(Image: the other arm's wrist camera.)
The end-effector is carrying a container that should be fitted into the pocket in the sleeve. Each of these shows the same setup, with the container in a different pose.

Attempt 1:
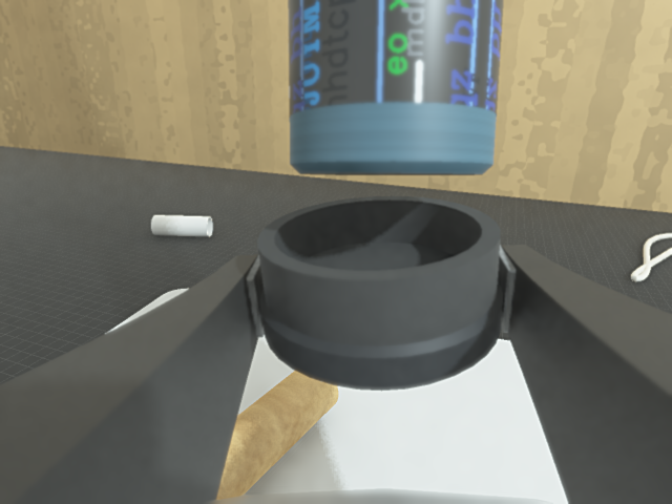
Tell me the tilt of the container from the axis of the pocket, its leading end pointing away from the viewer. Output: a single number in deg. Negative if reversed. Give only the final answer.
-13
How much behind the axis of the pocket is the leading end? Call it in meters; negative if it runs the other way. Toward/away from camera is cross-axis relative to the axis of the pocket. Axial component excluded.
0.001
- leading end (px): (388, 174)
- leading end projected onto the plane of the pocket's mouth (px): (390, 225)
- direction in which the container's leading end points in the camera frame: [-0.01, 0.99, 0.16]

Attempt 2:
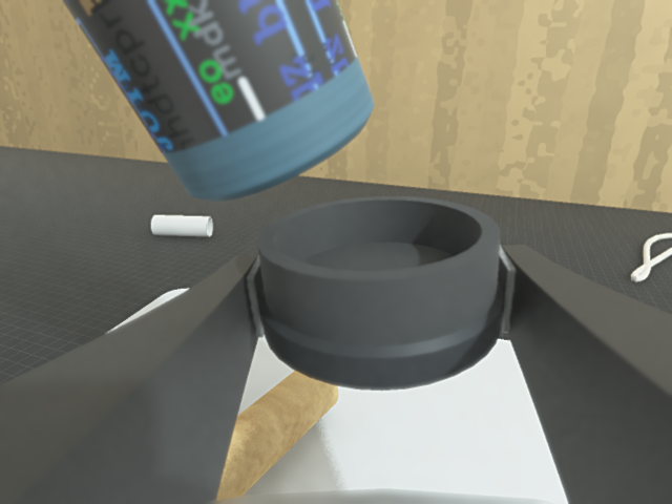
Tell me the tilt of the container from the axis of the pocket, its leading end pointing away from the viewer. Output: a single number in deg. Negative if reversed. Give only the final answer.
9
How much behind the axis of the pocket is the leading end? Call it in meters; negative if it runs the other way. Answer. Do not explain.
0.001
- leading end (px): (282, 150)
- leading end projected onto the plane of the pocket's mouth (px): (292, 233)
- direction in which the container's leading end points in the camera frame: [0.39, 0.78, 0.49]

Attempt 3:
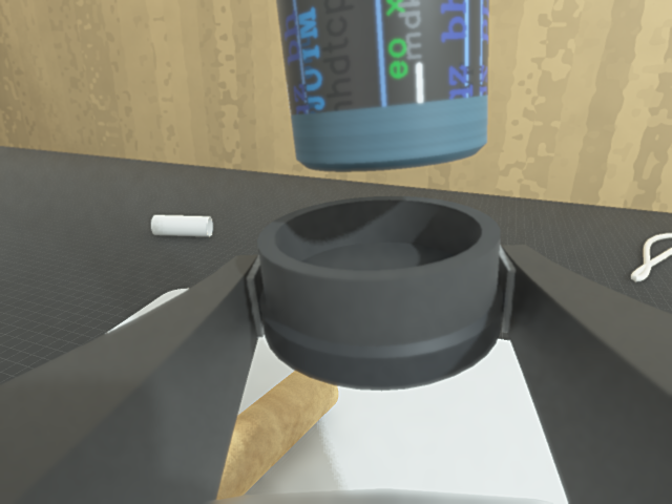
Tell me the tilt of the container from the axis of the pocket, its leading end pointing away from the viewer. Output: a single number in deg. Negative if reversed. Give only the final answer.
-4
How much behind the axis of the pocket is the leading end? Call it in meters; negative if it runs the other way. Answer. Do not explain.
0.008
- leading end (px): (389, 157)
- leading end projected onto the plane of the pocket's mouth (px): (390, 215)
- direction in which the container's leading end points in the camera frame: [0.10, 0.94, 0.32]

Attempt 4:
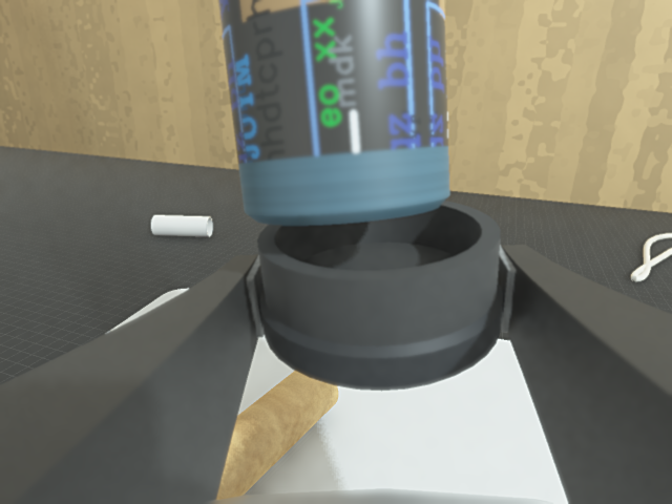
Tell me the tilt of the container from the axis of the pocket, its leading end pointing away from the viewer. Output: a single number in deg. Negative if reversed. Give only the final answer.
-11
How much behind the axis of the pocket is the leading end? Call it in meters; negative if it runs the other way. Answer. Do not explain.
-0.004
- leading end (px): (346, 210)
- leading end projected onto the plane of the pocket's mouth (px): (348, 235)
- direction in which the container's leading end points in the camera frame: [0.08, 0.98, 0.20]
